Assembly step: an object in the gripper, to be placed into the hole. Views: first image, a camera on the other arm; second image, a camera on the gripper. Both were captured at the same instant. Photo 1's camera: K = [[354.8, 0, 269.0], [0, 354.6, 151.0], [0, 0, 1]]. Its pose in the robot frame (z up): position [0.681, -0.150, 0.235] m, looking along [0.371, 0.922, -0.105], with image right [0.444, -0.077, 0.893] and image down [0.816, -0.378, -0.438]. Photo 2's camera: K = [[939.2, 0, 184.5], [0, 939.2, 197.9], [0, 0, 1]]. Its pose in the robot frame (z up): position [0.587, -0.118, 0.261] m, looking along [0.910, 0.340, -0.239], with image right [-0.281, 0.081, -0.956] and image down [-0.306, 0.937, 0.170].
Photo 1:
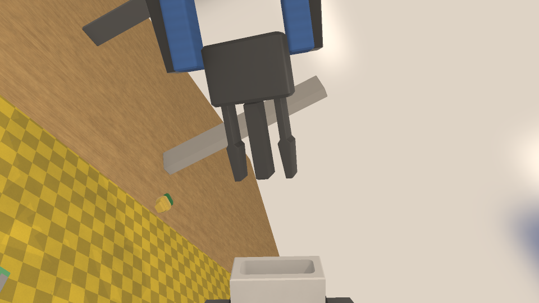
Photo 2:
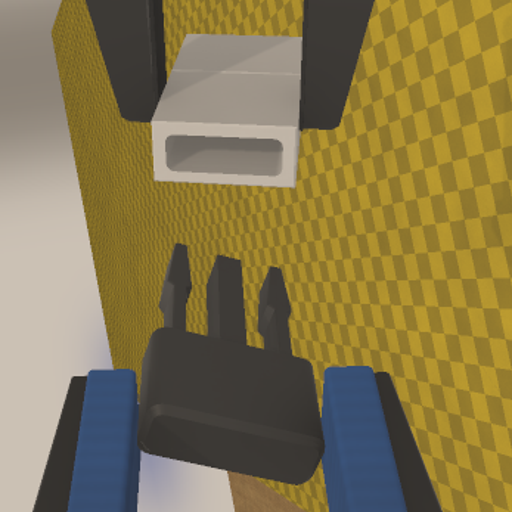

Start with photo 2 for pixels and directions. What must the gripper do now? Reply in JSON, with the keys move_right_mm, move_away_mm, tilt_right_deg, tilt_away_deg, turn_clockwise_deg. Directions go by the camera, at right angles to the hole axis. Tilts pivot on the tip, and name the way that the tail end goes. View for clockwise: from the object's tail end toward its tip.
{"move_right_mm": -4.4, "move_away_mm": -7.7, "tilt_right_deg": -8, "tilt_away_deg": 1, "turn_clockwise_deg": -18}
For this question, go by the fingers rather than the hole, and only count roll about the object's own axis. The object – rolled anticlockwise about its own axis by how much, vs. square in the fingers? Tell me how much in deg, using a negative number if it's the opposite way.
-18
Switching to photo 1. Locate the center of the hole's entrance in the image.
[277, 266]
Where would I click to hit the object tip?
[266, 176]
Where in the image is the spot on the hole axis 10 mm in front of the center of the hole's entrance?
[276, 236]
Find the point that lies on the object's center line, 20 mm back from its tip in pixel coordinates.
[255, 113]
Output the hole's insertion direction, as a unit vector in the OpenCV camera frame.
[0.02, 0.98, 0.22]
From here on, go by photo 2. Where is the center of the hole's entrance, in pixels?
[223, 155]
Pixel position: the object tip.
[223, 270]
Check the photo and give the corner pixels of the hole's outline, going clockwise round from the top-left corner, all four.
[164, 134], [283, 139], [282, 176], [166, 171]
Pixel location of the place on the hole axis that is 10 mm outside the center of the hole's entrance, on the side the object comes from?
[217, 181]
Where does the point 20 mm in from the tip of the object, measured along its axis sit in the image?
[226, 345]
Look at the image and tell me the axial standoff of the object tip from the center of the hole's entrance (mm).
26
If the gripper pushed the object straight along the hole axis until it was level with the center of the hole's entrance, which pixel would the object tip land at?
[238, 193]
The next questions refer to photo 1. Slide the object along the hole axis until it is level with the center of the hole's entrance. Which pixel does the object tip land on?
[268, 253]
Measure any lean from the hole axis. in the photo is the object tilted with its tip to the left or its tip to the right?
right
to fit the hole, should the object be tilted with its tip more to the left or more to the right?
left
